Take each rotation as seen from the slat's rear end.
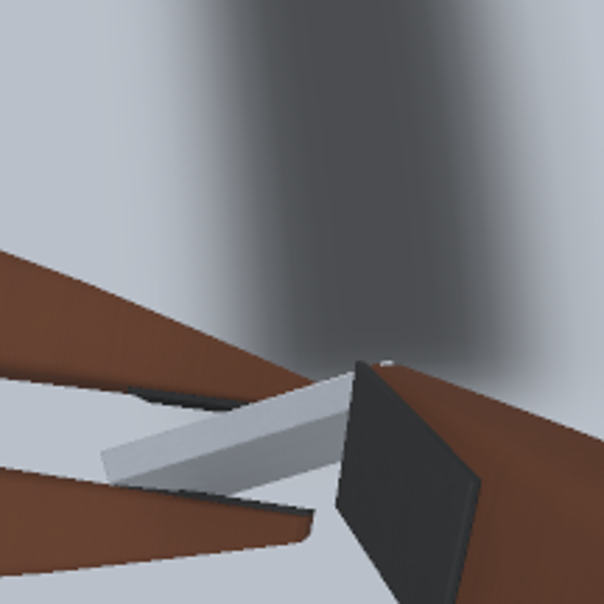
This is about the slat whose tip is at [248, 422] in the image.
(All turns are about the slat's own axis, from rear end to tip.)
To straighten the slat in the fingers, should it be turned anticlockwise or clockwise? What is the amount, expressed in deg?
25° anticlockwise
